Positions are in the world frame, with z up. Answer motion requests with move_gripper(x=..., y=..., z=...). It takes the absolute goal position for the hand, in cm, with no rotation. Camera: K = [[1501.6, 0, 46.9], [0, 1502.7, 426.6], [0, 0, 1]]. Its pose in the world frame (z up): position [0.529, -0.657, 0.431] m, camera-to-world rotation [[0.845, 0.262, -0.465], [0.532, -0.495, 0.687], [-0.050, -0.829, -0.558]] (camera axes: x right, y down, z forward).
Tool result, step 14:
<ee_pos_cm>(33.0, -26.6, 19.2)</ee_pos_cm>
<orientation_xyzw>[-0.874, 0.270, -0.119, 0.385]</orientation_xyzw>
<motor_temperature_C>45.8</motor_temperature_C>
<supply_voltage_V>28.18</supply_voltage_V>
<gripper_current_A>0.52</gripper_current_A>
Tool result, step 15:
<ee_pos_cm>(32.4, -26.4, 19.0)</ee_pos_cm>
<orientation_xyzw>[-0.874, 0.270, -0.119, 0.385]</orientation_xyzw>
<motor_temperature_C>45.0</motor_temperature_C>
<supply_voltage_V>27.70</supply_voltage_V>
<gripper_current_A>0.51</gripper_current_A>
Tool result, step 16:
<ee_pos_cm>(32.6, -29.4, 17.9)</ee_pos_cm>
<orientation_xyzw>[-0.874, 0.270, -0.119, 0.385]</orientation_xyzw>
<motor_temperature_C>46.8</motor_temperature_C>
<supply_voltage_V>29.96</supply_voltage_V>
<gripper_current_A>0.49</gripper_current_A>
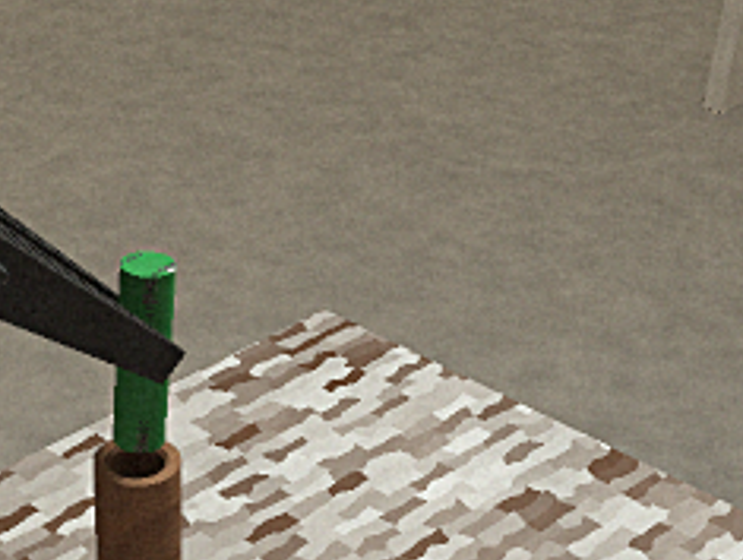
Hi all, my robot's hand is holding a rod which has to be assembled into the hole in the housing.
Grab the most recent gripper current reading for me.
0.49 A

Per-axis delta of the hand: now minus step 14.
(-0.4, -2.8, -1.3)
